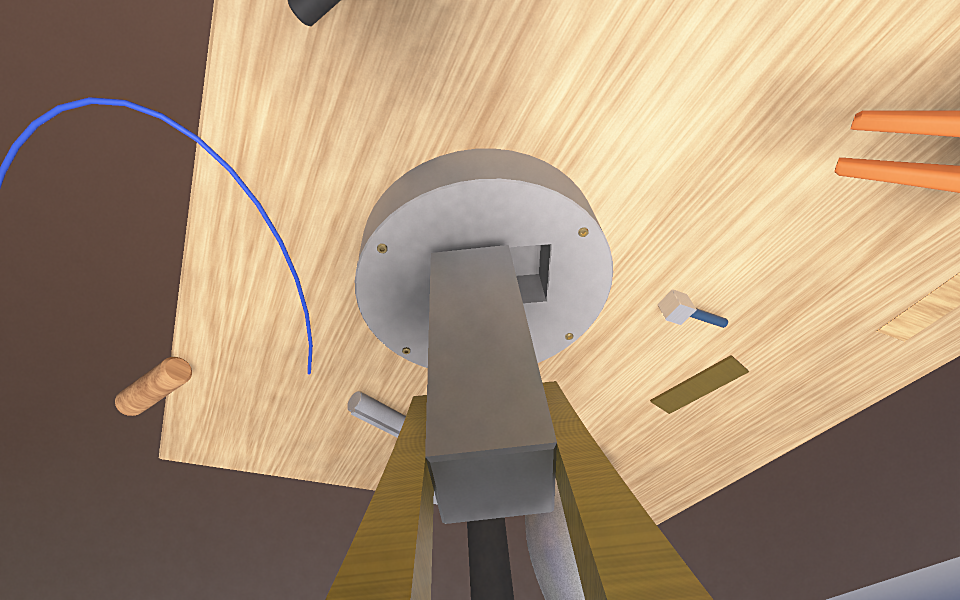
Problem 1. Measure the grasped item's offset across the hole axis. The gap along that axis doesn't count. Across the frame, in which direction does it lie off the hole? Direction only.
left
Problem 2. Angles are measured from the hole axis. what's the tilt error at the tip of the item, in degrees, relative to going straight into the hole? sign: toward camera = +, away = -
-6°
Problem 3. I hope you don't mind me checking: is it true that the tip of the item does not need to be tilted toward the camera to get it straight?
No
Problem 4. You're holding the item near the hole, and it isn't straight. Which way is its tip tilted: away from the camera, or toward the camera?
away
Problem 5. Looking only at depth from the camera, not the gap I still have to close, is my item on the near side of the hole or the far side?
It's on the near side.
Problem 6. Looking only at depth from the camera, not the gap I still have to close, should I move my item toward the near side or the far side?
Toward the far side.
